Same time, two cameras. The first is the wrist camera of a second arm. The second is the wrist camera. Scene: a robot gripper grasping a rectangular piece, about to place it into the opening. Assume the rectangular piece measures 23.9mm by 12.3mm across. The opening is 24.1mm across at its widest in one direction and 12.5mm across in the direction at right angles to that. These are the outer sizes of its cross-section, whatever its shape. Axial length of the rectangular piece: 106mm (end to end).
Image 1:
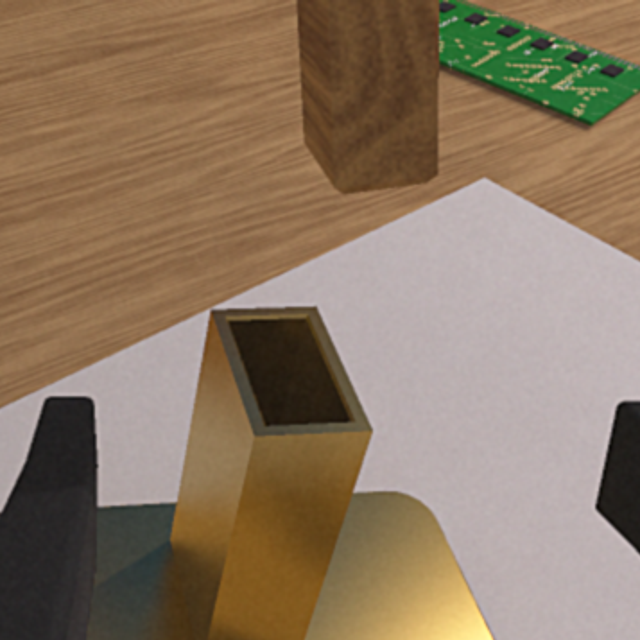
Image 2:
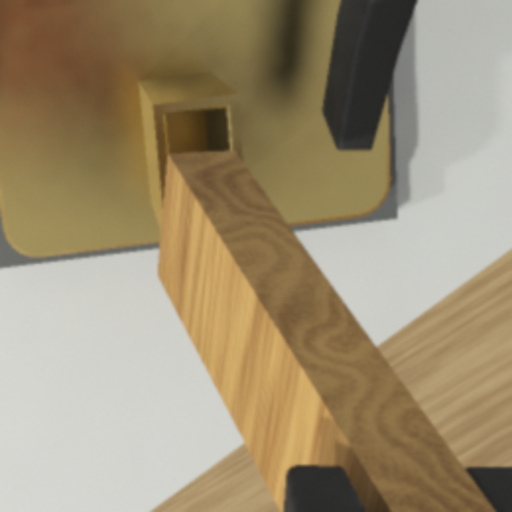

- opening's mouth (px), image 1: [287, 366]
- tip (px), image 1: [366, 166]
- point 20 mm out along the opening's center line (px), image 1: [314, 254]
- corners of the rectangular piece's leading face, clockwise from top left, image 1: [314, 152], [386, 142], [425, 183], [343, 194]
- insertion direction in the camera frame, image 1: [-0.06, 0.72, 0.69]
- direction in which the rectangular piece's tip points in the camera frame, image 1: [0.14, 0.88, 0.46]
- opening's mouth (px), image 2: [201, 172]
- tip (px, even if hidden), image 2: [193, 211]
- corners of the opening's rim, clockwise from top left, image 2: [165, 115], [227, 107], [236, 227], [176, 234]
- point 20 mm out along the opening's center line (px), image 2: [211, 188]
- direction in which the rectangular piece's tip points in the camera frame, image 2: [-0.21, -0.62, 0.76]
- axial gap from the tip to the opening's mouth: 32.4 mm
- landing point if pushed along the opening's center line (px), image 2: [179, 183]
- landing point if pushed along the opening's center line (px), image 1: [315, 358]
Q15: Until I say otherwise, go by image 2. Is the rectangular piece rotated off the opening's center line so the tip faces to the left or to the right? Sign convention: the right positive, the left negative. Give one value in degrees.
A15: -11
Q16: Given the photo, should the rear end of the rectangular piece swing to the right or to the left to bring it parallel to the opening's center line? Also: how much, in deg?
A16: left, 11°
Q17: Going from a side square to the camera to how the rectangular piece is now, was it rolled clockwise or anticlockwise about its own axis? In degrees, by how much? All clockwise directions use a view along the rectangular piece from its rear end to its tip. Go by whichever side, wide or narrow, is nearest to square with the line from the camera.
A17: clockwise, 34°
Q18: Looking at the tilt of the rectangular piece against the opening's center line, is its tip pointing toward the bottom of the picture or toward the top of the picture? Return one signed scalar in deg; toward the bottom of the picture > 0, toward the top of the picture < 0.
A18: -16
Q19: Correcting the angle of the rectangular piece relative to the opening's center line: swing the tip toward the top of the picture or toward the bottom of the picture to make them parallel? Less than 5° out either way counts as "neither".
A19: down
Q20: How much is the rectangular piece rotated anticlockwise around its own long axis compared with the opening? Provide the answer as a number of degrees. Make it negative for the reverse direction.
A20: -8
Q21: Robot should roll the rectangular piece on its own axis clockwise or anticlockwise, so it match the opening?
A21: anticlockwise
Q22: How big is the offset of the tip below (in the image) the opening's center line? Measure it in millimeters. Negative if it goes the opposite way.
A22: 2.2
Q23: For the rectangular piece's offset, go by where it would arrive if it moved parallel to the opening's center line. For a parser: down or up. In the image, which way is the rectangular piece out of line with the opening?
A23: down
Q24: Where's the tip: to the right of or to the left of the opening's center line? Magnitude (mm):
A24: left, 4.6 mm
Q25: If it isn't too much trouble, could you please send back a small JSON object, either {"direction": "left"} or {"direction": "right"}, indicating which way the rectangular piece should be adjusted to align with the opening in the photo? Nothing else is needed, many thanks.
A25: {"direction": "right"}
